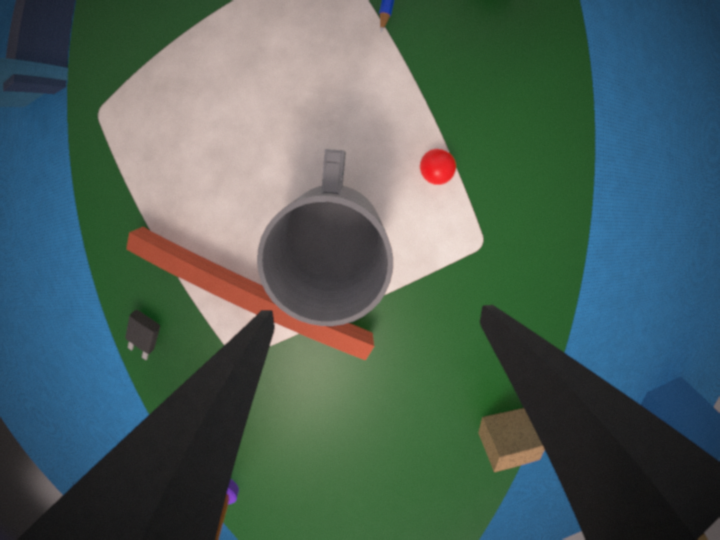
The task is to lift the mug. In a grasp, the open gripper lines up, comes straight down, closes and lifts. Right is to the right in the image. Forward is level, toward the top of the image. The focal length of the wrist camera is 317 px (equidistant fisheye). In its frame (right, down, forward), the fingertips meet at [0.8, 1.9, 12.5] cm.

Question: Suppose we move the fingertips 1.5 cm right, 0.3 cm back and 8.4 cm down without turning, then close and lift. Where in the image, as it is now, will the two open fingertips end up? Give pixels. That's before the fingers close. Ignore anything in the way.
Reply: [326, 260] and [455, 258]

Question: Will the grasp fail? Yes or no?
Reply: No
